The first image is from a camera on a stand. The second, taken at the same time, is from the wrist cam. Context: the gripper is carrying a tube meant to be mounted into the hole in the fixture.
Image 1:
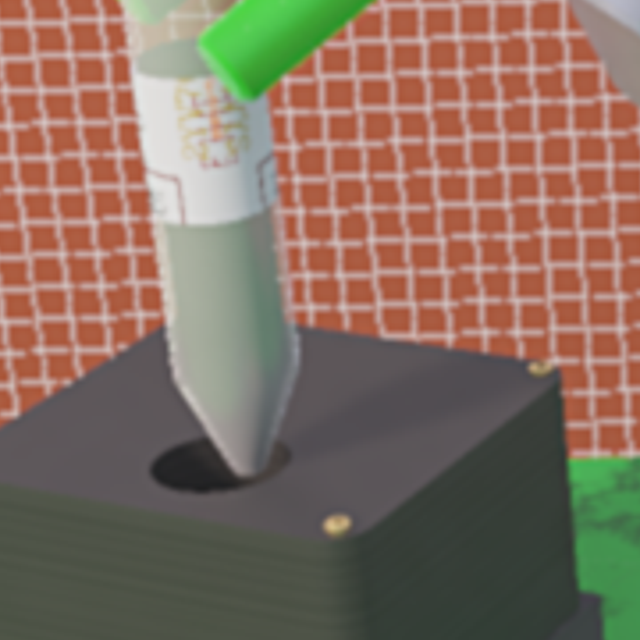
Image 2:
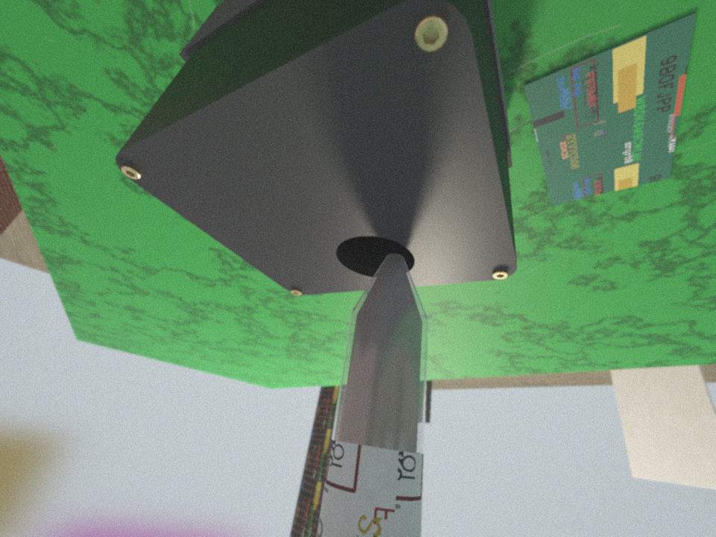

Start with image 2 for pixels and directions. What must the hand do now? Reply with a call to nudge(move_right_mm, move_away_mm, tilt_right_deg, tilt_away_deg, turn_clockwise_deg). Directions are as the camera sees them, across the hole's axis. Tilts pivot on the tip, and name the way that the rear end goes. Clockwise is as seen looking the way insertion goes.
nudge(-6.9, 3.0, -1, -1, 0)
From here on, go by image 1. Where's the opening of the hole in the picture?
(220, 462)
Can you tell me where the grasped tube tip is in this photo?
(250, 468)
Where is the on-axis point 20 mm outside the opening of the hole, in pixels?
(209, 370)
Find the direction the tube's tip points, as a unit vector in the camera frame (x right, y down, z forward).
[0.06, 0.92, 0.39]
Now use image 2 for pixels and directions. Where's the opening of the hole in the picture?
(374, 259)
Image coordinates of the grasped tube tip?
(394, 258)
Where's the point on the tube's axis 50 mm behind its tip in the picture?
(379, 415)
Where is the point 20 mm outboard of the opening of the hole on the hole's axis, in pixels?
(366, 311)
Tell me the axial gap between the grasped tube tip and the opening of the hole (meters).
0.000 m
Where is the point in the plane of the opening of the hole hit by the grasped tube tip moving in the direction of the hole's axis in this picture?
(395, 257)
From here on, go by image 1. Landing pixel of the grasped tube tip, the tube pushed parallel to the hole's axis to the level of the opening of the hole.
(250, 469)
